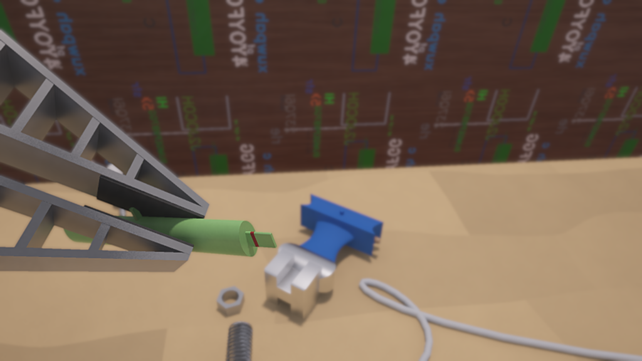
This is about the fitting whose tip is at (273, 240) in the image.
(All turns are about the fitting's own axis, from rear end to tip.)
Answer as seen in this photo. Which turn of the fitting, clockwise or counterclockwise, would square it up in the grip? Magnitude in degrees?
24.2° counterclockwise
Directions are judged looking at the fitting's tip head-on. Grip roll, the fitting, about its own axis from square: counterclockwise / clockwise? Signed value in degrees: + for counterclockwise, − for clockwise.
-24.2
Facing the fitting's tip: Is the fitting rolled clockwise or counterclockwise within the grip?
clockwise
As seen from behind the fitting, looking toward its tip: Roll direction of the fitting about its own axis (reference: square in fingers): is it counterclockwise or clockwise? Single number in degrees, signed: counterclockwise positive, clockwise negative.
24.2
